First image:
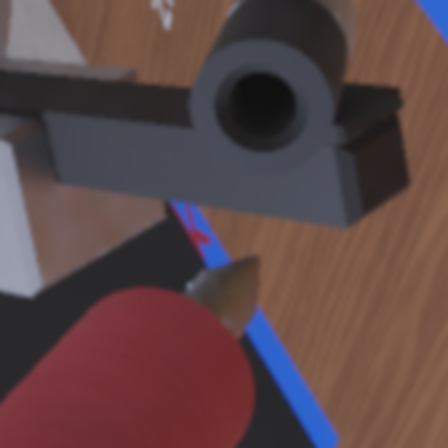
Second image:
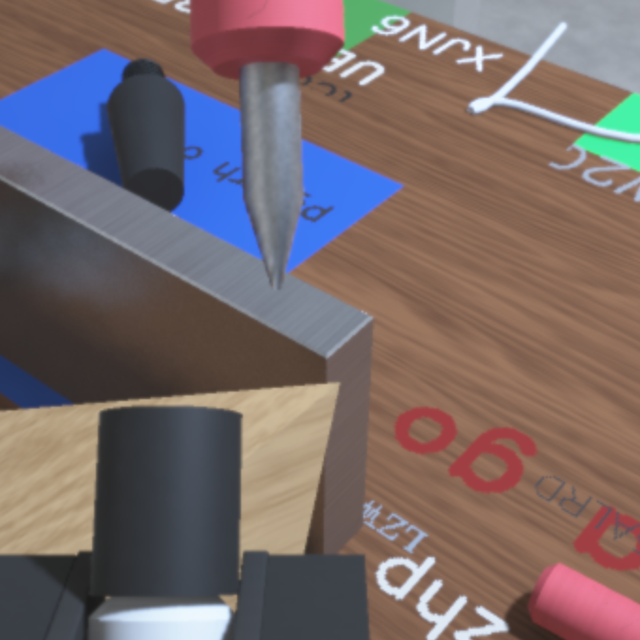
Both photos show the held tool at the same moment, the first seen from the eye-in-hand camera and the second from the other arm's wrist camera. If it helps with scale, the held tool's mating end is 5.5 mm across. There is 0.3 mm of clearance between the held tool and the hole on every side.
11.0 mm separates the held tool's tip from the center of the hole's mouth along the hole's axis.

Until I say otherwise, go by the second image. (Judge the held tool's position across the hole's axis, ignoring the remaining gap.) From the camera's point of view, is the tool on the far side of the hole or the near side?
The near side
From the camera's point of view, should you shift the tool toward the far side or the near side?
The far side
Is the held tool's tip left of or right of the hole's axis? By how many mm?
Right, 9.0 mm
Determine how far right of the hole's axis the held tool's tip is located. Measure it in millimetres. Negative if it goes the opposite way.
9.0
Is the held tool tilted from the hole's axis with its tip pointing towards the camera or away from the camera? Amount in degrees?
Away, 9.9°
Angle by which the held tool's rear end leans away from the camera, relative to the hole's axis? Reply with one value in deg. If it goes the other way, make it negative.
-9.9
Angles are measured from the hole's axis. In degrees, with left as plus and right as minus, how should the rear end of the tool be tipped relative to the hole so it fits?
-3.2°
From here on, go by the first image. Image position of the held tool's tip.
(256, 258)
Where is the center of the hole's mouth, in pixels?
(261, 108)
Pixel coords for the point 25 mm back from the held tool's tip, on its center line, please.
(145, 397)
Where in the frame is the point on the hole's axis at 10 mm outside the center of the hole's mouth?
(244, 150)
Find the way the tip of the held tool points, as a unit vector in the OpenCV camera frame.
[0.37, -0.29, 0.88]
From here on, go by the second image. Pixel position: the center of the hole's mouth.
(171, 414)
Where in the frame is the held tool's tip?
(276, 289)
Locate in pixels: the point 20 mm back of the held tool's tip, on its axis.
(268, 69)
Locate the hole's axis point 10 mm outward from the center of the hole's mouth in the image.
(175, 301)
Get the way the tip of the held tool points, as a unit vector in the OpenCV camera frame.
[0.04, 1.00, -0.09]
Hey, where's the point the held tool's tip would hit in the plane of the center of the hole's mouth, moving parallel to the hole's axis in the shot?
(275, 413)
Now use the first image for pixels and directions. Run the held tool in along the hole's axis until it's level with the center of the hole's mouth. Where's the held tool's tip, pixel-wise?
(273, 206)
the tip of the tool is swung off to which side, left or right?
right
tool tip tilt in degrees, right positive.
10.0
